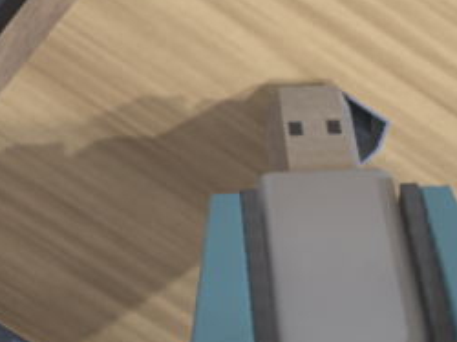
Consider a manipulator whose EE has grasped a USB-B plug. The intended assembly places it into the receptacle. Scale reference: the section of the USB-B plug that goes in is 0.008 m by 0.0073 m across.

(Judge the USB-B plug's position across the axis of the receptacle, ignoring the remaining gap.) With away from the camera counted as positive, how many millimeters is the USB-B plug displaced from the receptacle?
-2.8 mm
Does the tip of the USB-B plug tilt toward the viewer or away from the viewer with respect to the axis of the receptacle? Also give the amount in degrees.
6 degrees toward
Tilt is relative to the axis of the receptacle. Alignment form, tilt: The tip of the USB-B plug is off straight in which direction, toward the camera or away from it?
The tip is off straight by 6° toward the camera.
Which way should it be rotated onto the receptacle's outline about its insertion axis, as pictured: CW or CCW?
CW
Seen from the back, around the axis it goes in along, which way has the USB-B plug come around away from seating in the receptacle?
Counterclockwise
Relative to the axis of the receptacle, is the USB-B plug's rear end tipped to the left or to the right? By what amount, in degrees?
9 degrees right
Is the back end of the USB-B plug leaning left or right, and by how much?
Right, 9°
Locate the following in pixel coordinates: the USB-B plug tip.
(307, 112)
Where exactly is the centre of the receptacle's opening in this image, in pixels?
(338, 130)
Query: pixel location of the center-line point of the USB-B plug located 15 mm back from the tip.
(327, 235)
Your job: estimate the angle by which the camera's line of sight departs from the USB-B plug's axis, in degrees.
45
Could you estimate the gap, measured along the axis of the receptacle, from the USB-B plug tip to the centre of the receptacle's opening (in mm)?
1.1
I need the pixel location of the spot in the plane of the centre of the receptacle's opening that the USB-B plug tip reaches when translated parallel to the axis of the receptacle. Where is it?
(307, 105)
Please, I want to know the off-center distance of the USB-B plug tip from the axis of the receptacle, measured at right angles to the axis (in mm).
4.2
